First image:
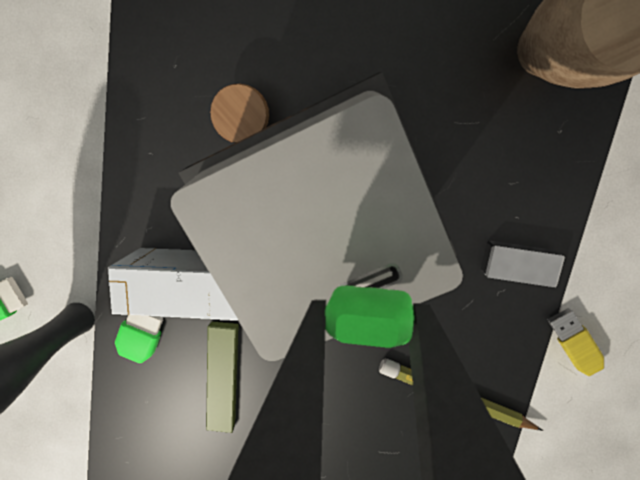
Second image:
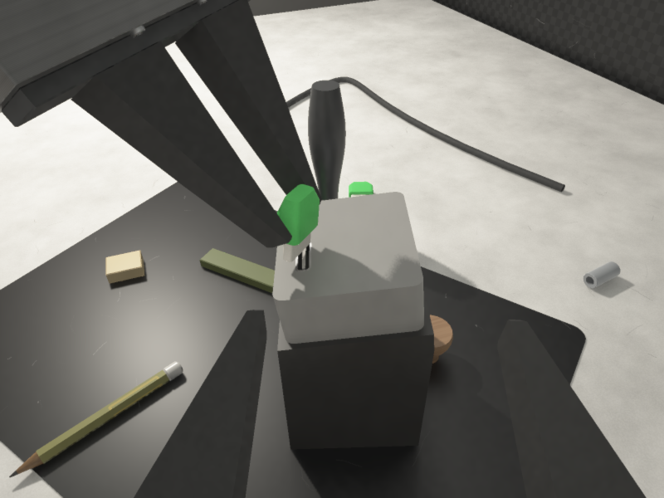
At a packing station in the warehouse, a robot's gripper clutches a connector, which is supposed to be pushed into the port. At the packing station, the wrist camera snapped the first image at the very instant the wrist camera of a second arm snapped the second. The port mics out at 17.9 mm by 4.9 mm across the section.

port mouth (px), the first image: (369, 283)
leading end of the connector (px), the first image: (373, 295)
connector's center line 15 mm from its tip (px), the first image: (370, 312)
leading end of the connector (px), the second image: (296, 250)
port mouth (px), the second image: (303, 256)
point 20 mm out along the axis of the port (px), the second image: (295, 218)
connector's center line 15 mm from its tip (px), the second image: (298, 220)
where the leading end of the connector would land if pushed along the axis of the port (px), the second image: (298, 256)
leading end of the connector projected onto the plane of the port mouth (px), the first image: (372, 290)
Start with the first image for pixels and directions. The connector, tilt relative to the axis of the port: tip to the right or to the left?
right
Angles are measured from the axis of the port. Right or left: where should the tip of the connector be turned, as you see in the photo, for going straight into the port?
left
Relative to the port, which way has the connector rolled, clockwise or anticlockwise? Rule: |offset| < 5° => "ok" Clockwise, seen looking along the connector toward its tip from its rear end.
clockwise
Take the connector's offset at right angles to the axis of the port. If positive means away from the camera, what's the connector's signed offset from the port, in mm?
+2.2 mm
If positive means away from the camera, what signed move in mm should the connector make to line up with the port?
-2.2 mm
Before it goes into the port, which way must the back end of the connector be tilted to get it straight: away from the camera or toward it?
The back end must be tilted 11° away from the camera.
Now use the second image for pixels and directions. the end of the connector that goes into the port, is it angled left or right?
left
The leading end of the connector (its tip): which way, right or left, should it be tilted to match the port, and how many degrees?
Right, 12°
